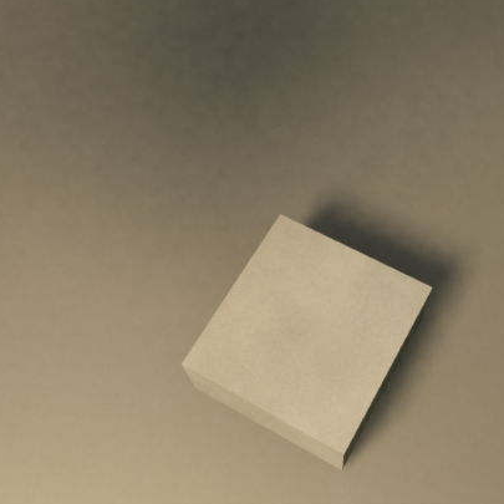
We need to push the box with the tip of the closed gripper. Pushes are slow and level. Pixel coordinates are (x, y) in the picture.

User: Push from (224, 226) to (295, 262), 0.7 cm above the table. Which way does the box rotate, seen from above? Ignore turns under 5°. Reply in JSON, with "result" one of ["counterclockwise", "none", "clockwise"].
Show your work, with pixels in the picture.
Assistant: In the picture, it goes mostly right.
The center of mass is at (310, 339). Projected to the push's height, it's at (310, 346).
The push's line passes above the center of mass.
Pushing right, above the center of mass, turns it clockwise.
Answer: {"result": "clockwise"}
